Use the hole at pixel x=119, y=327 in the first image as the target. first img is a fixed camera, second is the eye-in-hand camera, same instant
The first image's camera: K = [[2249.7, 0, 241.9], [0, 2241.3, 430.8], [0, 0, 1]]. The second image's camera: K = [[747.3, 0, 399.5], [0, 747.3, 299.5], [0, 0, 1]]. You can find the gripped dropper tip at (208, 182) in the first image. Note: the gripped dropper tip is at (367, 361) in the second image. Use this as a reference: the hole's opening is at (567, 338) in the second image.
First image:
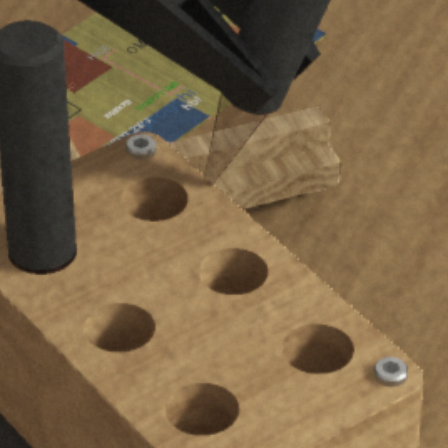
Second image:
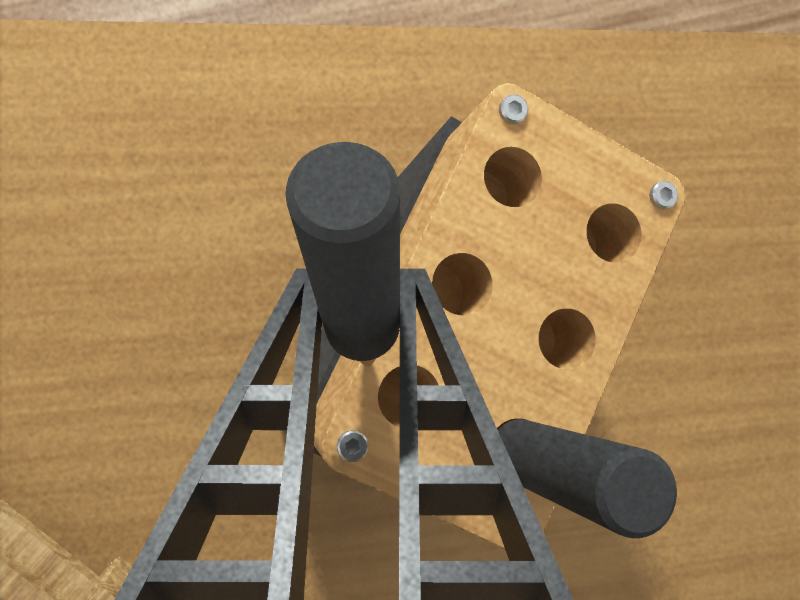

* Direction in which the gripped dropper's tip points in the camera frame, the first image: [-0.35, 0.67, 0.65]
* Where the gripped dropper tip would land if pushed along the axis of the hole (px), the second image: (367, 361)
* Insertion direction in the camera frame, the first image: [-0.01, 0.69, 0.72]
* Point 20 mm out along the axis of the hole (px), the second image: (615, 337)
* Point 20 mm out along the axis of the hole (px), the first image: (115, 240)
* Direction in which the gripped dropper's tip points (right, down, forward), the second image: [0.00, 0.35, 0.94]
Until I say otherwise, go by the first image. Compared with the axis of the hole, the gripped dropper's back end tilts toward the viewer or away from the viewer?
Away
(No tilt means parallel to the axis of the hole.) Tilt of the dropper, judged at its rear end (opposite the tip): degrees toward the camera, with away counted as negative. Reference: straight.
-2°
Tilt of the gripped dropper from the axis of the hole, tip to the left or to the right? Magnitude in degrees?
Left, 20°
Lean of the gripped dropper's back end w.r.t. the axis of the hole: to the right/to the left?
Right
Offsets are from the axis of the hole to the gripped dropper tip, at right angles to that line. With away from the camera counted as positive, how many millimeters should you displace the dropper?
-37.7 mm
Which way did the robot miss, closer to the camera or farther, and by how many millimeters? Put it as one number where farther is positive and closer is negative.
+37.7 mm
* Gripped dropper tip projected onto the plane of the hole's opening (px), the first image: (208, 184)
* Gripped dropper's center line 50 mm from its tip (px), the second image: (352, 254)
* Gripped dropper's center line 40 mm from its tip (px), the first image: (286, 10)
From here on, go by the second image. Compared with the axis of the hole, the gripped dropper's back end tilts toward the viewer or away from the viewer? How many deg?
Toward, 12°
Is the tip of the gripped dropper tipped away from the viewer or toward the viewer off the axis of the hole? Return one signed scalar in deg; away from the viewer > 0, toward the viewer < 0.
12
